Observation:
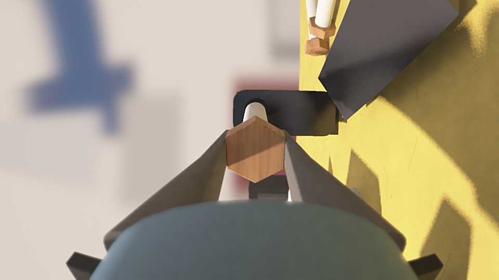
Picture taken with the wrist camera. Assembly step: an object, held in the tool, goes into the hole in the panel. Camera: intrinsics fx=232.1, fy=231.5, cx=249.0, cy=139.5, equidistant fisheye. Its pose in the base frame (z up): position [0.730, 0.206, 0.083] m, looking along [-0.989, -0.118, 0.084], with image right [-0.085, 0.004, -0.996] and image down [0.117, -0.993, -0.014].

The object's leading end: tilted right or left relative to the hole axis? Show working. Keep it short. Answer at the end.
Leading end at [255, 111]
50 mm back along its center line: [255, 125]
If it were straight, that would be at [251, 111]
The difference has a component of 3.8 px right
At about 1.29 px/mm, that's 3.8 / 1.29 = 2.9 mm
Its rear end leans asin(2.9 / 50) = 3° that way, so its leading end points left
So: left

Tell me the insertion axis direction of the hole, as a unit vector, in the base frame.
[-1.00, 0.00, 0.00]

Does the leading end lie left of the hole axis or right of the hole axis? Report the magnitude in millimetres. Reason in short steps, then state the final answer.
Leading end at [255, 111], hole at [256, 110]
Gap along the axis ≈ 4.6 mm
Pushed straight in, it lands at [255, 111]
Its miss has a component of 0.7 px left
Scale that way ≈ 1.0 px/mm
Offset = 0.7 / 1.0 = 0.7 mm
So: left, 0.7 mm

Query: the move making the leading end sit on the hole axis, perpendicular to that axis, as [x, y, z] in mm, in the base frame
[0.0, 1.9, -0.7]

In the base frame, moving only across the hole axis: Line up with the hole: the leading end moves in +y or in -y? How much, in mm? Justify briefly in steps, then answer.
Move right ≈ 0.7 mm, along [0.00, 0.00, -1.00]
Move down in the image ≈ -1.9 mm, along [0.00, -1.00, 0.00]
y: 0.7 × 0.0 + -1.9 × -1.0 = 1.9 mm
So: +y, 1.9 mm

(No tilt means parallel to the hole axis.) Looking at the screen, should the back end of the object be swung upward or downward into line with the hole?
upward

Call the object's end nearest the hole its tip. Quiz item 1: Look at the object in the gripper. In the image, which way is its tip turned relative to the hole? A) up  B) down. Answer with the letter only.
A

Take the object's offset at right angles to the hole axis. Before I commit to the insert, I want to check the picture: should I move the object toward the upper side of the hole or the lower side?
Move it toward the upper side in the picture.

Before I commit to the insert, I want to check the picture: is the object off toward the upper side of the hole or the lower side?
It's off toward the lower side in the picture.
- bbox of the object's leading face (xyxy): [247, 104, 263, 119]
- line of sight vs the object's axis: 12°
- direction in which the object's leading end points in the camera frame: [0.02, -0.33, 0.94]
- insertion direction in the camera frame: [0.09, -0.12, 0.99]
